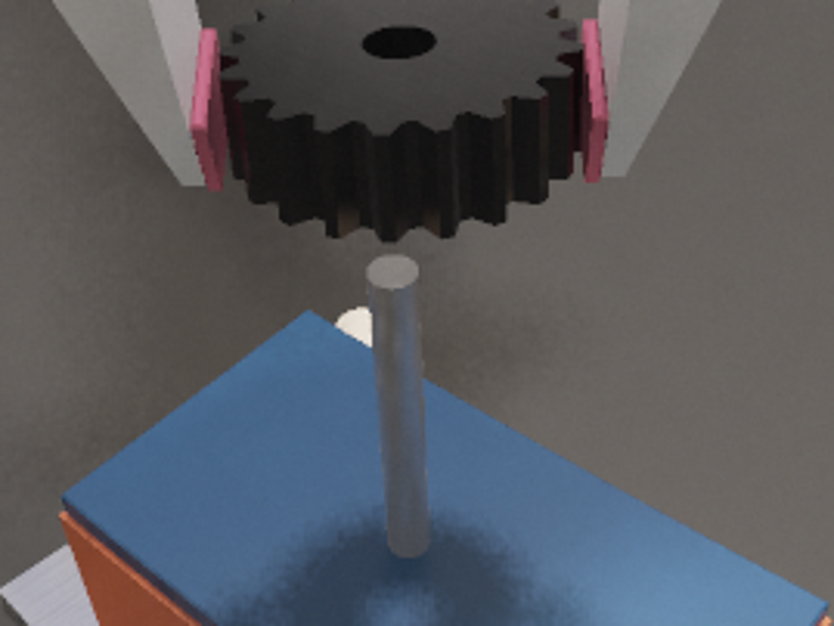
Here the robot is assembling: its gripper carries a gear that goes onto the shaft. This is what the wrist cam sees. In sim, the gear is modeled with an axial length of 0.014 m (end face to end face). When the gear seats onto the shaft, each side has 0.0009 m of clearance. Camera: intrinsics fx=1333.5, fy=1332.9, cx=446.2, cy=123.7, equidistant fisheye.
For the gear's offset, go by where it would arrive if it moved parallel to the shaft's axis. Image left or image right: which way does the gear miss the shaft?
Image right
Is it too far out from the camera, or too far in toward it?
Too far in toward the camera, 5.8 mm.
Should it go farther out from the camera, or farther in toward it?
Farther out from the camera, 5.8 mm.
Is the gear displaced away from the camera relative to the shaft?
No
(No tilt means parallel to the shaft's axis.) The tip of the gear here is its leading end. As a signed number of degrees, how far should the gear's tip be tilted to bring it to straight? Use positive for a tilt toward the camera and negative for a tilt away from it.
-5°
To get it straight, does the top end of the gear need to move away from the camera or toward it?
Toward
